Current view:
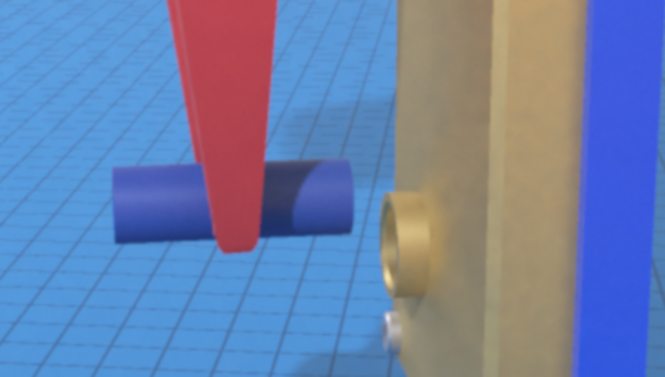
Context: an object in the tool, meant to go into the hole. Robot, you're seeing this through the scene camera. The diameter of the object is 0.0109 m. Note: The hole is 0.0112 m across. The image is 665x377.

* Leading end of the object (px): x=347, y=196
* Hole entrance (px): x=388, y=245
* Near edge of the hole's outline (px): x=395, y=245
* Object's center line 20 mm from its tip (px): x=206, y=201
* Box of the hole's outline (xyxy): [381, 205, 396, 284]
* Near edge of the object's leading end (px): x=354, y=195
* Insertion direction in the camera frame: [0.99, -0.04, 0.09]
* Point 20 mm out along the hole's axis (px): x=247, y=250
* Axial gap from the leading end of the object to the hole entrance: 5.5 mm
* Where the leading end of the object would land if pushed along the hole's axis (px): x=386, y=194
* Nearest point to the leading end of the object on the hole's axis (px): x=349, y=246
